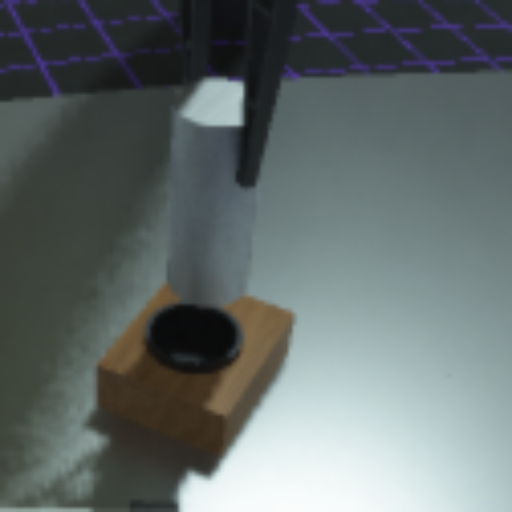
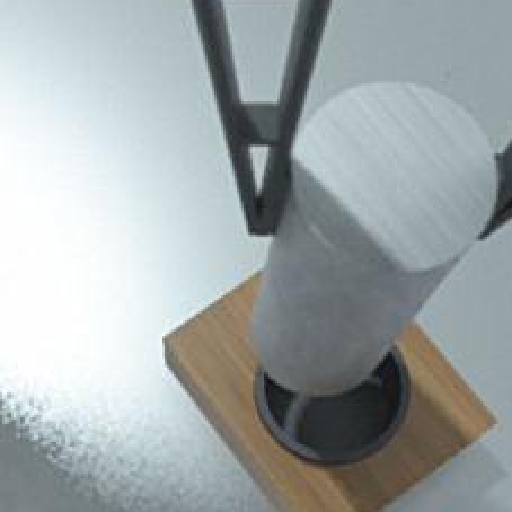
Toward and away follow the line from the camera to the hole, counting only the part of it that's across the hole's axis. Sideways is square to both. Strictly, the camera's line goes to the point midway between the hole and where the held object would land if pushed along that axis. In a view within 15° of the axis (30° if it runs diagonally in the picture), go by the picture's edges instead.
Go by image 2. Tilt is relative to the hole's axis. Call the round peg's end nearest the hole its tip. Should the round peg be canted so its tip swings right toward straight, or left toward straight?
Right

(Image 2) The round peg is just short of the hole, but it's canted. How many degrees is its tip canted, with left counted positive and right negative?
+2°

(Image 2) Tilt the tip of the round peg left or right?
Right

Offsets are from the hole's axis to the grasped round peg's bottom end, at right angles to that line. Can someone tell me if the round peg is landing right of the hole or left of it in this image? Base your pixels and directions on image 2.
It's landing left of it.

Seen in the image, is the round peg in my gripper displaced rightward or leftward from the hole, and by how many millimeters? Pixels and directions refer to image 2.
Leftward, 7.3 mm

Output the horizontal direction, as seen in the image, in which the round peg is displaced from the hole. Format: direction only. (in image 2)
left

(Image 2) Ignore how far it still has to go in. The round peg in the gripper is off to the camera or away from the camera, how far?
Away from the camera, 3.7 mm.
